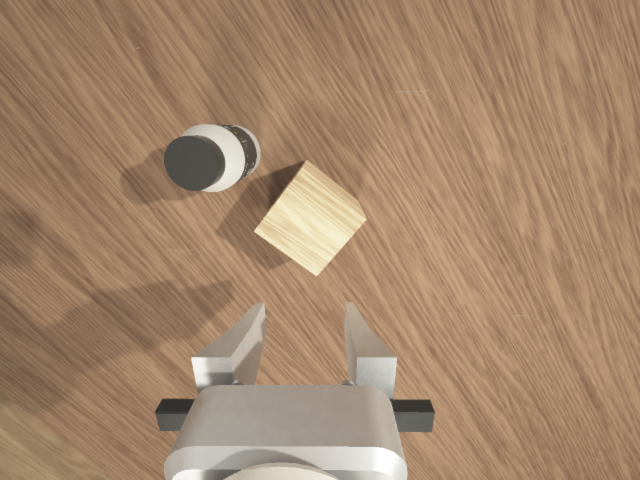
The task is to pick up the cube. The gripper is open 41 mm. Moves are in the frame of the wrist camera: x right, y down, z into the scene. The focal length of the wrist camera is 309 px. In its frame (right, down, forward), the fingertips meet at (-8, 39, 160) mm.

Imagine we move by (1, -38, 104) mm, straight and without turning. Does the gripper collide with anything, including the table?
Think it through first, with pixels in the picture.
Path of the gripper's tip: (305, 316) to (312, 241)
Height above the table: 112 mm to 2 mm
After 85 mm, a finger hits the cube at (339, 249).
Answer: Yes.

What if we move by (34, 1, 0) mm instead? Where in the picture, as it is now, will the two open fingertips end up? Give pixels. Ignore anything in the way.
(330, 318) and (410, 318)

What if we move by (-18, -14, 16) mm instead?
(238, 285) and (310, 285)
